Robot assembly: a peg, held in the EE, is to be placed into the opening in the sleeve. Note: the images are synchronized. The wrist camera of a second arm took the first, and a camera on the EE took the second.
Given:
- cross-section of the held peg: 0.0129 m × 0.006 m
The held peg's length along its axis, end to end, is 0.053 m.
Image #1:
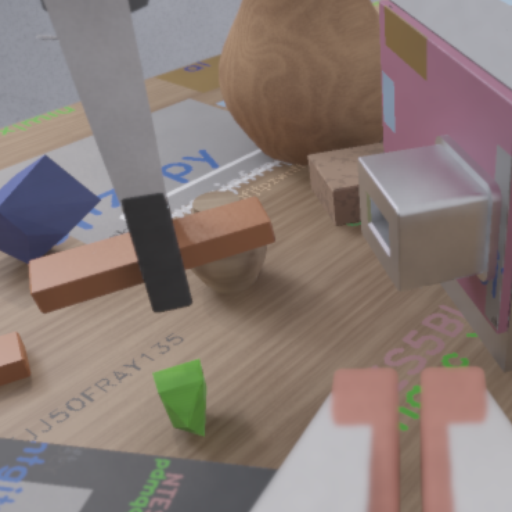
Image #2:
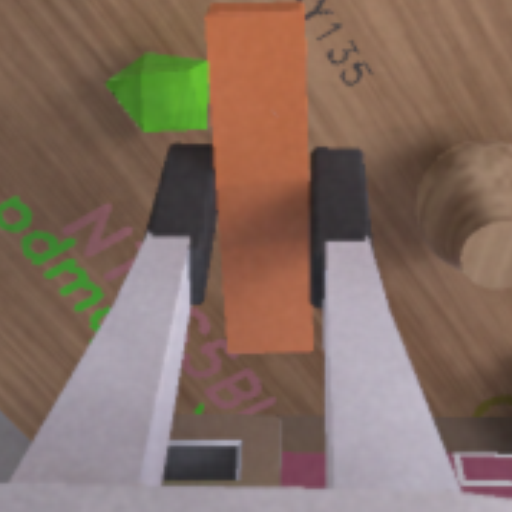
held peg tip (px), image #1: (266, 218)
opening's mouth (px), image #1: (377, 223)
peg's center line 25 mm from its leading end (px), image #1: (162, 249)
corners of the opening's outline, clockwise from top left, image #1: (367, 195), (387, 224), (388, 253), (368, 223)
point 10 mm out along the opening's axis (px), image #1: (337, 231)
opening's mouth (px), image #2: (192, 459)
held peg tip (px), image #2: (271, 344)
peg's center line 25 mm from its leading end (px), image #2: (264, 196)
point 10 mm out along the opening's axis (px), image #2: (190, 413)
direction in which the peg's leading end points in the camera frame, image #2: [0.02, 0.91, 0.42]
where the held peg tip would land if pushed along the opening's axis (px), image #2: (269, 458)
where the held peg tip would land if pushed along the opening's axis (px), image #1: (361, 200)
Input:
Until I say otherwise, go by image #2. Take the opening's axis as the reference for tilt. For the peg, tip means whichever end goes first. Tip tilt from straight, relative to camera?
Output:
6° toward the camera.
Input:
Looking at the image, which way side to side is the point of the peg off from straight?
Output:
Right
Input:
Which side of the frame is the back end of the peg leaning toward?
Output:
Left
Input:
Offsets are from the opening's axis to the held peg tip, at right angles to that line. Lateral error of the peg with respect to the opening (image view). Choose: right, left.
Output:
Right
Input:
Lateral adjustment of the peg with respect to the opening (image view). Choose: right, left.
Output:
Left
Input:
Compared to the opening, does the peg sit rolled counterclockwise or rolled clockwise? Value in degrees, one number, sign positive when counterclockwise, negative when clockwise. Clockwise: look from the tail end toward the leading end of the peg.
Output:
-1
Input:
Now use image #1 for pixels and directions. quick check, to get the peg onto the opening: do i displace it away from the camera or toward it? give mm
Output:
toward the camera, 11 mm
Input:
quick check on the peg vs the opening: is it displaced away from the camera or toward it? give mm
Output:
away from the camera, 11 mm
